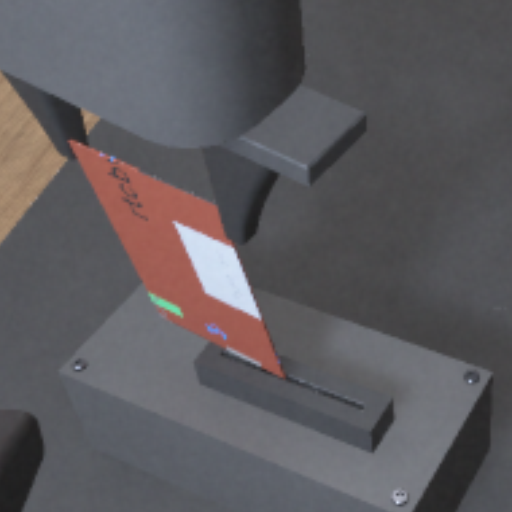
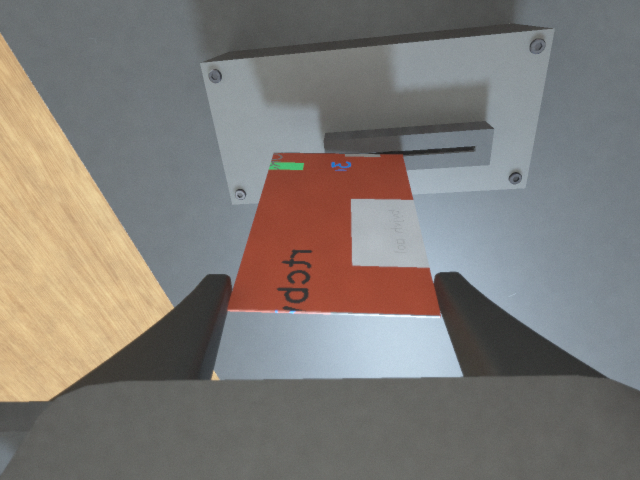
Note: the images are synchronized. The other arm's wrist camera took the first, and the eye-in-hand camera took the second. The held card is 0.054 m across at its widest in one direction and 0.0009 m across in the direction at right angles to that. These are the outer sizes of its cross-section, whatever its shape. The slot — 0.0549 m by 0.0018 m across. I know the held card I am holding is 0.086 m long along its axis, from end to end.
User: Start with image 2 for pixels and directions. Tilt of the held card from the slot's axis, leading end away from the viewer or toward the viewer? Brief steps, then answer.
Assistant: If it were straight, the held card would be seen about 19° from end-on
It's seen about 27° from end-on
Its rear end leans 27 - 19 = 8° away from the viewer, so its leading end points toward the viewer
Answer: toward

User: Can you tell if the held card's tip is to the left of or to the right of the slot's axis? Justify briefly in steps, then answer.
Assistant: Leading end at [337, 154], slot at [406, 153]
Gap along the axis ≈ 0.7 mm
Pushed straight in, it lands at [337, 153]
Its miss has a component of 68.4 px to the left
Scale that way ≈ 2.42 px/mm
Offset = 68.4 / 2.42 = 28.3 mm
Answer: left

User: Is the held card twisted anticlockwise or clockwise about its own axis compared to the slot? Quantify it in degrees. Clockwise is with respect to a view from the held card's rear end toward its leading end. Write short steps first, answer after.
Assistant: Across its leading end, its midline runs from [277, 153] to [399, 154]
Matched to the slot, that would run from [277, 158] to [399, 149]
So it's rolled about 5° clockwise
Answer: 5° clockwise
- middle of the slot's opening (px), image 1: [290, 379]
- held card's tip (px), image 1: [221, 346]
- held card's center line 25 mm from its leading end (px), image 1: [202, 303]
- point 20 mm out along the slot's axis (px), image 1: [283, 338]
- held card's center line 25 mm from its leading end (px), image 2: [336, 185]
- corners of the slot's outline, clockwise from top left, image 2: [341, 155], [473, 146], [473, 150], [342, 159]
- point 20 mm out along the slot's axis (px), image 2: [413, 170]
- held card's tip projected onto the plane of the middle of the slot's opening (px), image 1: [222, 347]
